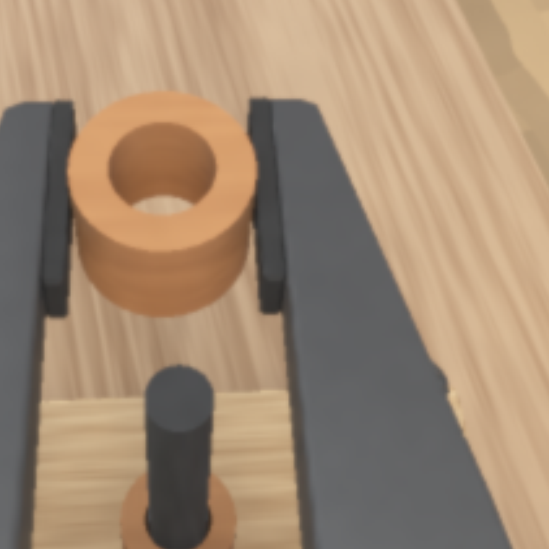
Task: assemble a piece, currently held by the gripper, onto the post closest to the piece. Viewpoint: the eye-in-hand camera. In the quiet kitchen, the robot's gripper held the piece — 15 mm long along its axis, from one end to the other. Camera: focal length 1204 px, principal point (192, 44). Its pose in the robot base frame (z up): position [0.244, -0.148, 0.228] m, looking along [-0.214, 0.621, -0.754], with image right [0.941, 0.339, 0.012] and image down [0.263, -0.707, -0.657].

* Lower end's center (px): (163, 239)
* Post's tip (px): (179, 397)
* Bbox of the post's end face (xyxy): [143, 364, 214, 431]
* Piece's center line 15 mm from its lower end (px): (162, 168)
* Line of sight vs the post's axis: 25°
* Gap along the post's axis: 40.4 mm
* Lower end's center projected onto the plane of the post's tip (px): (165, 394)
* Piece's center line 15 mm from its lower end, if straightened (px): (162, 162)
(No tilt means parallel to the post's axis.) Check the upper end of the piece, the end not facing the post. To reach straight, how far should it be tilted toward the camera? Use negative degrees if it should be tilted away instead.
-3°
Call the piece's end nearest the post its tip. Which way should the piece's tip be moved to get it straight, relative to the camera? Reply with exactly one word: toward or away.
toward
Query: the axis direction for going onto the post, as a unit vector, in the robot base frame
[0.00, 0.00, -1.00]
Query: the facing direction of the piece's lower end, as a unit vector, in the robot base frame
[-0.02, 0.05, -1.00]
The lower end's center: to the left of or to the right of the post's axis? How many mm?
Left, 1.9 mm
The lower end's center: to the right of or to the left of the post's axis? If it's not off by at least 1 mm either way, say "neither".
Left
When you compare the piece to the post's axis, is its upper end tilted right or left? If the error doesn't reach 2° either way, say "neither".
neither
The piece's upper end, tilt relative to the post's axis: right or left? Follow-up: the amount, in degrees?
0°
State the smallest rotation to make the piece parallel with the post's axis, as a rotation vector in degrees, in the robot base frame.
[-3, -1, 0]
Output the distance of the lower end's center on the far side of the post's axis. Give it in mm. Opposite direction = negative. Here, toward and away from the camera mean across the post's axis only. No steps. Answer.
+0.5
